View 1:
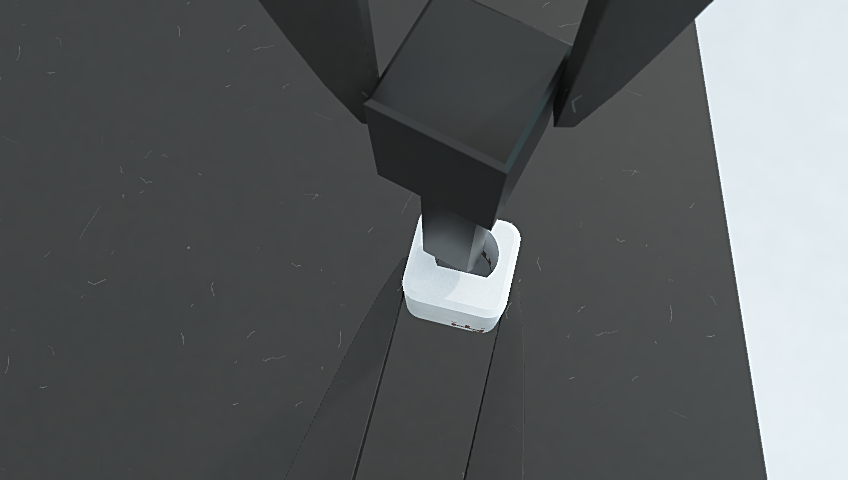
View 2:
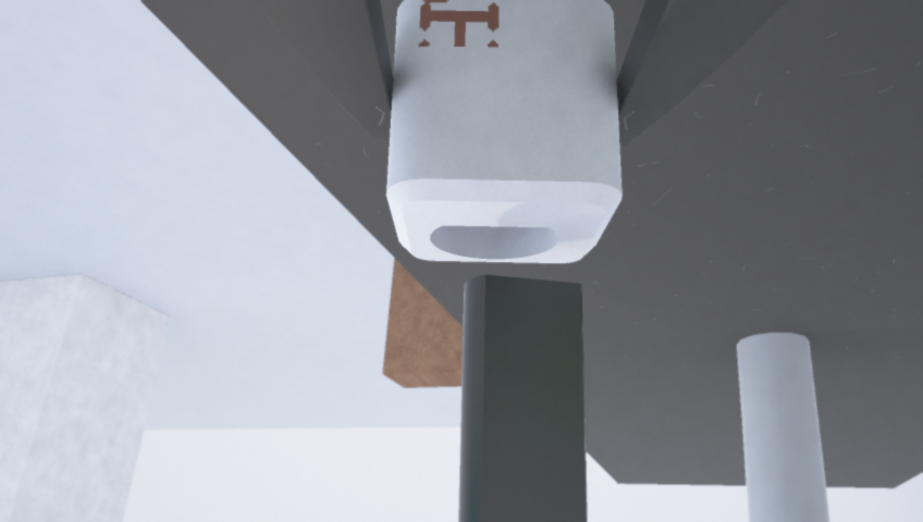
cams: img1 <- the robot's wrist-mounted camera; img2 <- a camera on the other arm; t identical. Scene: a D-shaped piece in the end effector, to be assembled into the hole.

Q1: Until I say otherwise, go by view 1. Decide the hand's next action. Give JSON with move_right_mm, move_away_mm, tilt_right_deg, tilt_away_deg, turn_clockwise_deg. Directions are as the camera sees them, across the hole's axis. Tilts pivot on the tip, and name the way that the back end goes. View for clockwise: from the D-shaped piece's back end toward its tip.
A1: {"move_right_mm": 4.9, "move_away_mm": 1.5, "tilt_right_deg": 0, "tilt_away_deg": 0, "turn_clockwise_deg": -14}
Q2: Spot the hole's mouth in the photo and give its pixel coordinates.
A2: x=466, y=252
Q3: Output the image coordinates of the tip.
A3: x=452, y=247
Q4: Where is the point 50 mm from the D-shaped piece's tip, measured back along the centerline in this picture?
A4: x=458, y=193
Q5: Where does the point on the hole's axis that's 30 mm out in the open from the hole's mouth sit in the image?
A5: x=471, y=225
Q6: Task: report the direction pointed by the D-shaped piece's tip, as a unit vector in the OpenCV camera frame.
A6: [0.01, 0.29, 0.96]
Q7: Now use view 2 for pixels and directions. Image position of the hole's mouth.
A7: x=494, y=240
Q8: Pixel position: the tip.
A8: x=522, y=287
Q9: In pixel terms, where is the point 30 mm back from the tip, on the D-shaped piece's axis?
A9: x=522, y=475
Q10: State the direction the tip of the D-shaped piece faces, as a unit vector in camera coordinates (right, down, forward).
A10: [0.02, -0.96, 0.29]
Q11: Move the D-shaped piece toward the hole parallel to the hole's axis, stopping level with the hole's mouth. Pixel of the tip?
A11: x=522, y=237
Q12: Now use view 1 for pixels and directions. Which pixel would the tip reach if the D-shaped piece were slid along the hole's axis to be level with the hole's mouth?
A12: x=451, y=254
